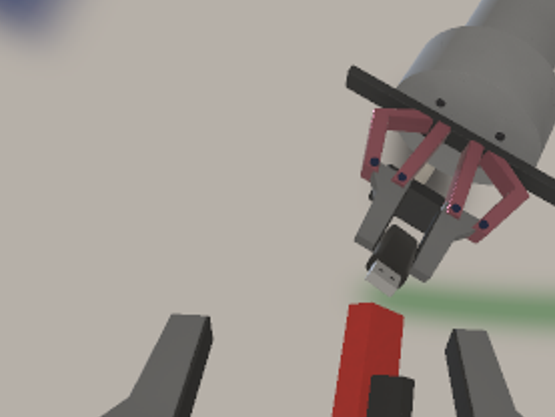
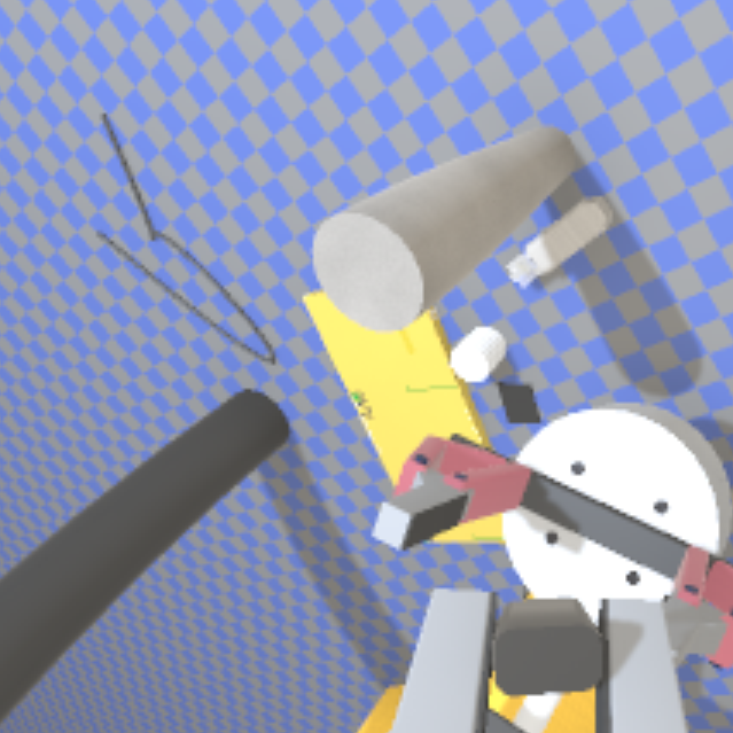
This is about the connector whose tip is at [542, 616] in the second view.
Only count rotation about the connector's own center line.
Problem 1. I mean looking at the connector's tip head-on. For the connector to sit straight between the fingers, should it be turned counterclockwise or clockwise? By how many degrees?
6° counterclockwise
